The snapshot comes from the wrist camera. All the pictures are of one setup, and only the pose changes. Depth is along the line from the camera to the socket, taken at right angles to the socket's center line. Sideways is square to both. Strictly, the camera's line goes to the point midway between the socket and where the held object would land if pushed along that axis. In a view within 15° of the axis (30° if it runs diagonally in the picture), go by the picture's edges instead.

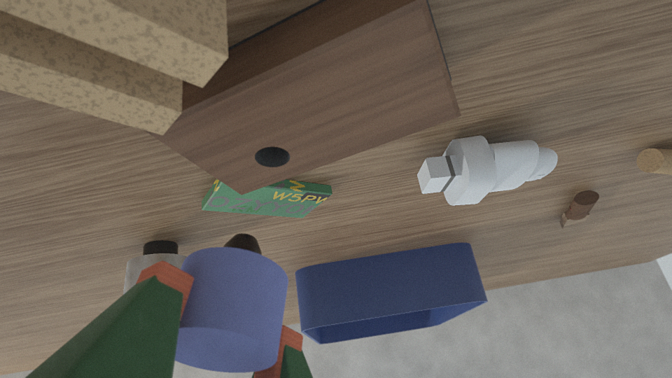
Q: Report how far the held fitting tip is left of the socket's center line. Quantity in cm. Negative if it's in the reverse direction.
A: 0.81
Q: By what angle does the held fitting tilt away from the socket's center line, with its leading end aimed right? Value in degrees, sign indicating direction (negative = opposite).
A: 10
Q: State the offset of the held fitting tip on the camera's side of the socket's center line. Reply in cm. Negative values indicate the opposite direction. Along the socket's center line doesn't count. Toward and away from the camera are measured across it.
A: -0.50
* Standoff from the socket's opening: 2.63 cm

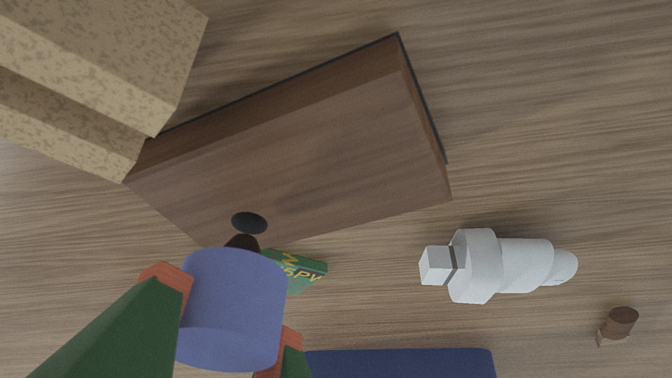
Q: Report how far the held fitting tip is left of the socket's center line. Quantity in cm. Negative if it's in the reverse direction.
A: 0.00
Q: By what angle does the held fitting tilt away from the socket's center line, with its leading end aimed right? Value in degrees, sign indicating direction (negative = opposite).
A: 0
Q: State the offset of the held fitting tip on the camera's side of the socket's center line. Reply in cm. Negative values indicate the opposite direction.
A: 0.00
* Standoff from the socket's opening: 0.63 cm

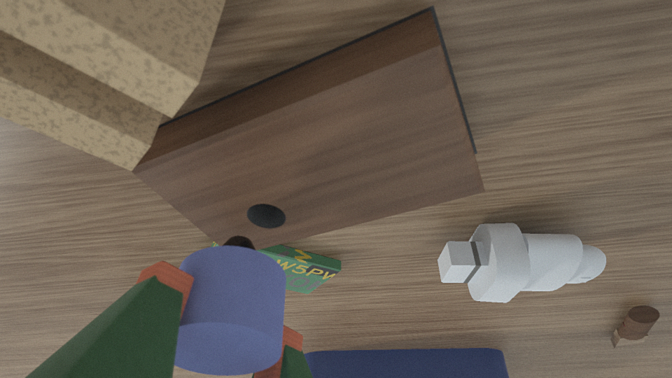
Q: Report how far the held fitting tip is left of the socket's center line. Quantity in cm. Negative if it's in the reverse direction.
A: 0.55
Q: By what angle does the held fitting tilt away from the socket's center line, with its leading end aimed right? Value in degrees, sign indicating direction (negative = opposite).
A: -4
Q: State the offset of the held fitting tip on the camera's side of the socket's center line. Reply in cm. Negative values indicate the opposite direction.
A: -1.01
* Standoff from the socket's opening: 0.40 cm

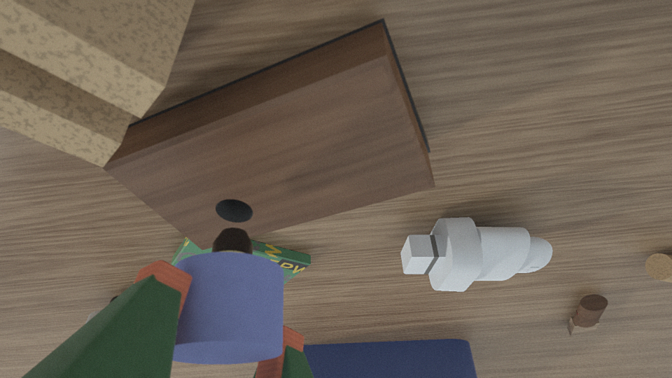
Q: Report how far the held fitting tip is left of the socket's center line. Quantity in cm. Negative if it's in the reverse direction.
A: -0.14
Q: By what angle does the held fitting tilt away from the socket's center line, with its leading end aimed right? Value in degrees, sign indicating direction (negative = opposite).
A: -7
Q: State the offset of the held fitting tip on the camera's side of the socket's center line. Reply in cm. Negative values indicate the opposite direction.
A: 0.17
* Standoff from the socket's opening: 0.90 cm

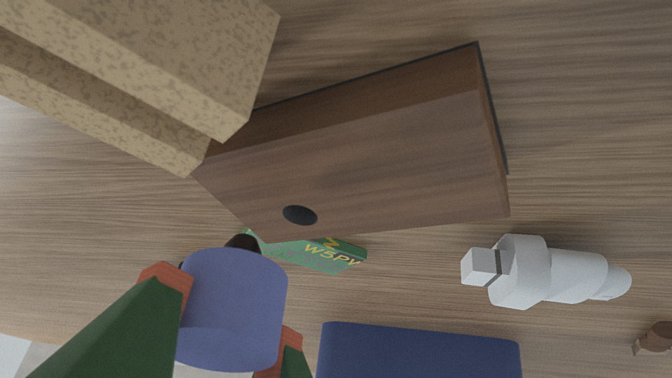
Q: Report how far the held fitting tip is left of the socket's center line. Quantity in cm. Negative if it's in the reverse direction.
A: 1.32
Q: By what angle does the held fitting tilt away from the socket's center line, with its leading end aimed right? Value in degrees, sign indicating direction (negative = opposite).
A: -5
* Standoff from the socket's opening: 1.15 cm

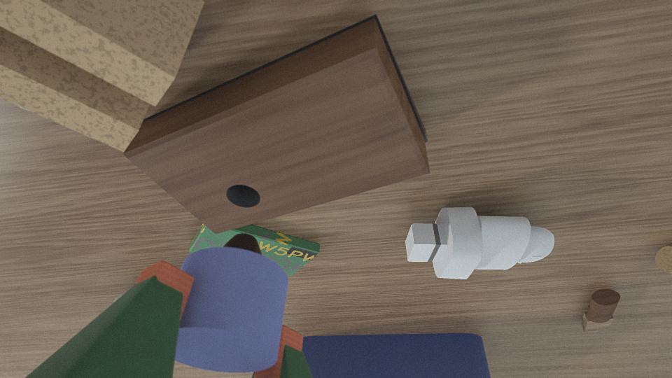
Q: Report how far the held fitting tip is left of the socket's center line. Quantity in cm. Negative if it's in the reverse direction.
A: -0.39
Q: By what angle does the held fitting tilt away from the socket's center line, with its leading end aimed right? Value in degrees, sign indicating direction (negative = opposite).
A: 0
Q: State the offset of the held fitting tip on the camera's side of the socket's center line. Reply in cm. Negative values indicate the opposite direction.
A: 0.28
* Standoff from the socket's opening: 1.81 cm

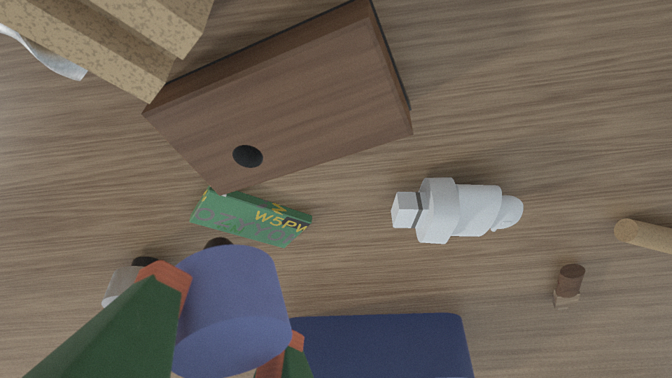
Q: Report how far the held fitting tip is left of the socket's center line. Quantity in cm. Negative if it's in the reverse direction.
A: 0.15
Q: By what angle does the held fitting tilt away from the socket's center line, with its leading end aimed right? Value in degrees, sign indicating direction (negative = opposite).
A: -18
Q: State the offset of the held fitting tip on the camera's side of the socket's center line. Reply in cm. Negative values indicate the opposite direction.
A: 0.10
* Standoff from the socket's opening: 4.02 cm

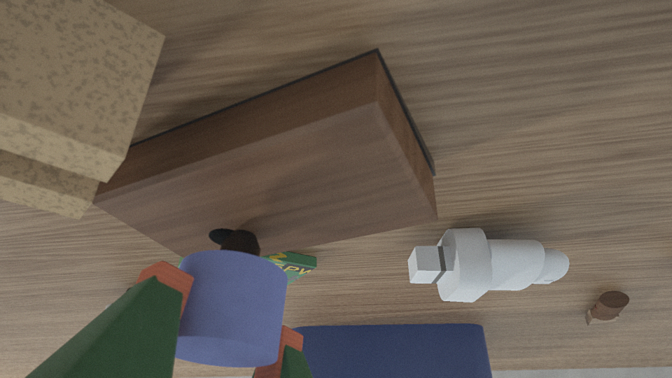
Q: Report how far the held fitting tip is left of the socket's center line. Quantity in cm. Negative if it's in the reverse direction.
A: -0.41
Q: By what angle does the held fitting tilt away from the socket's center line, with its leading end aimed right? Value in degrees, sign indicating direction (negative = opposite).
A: 0
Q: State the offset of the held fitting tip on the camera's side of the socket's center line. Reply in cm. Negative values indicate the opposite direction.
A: 0.35
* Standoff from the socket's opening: 0.02 cm
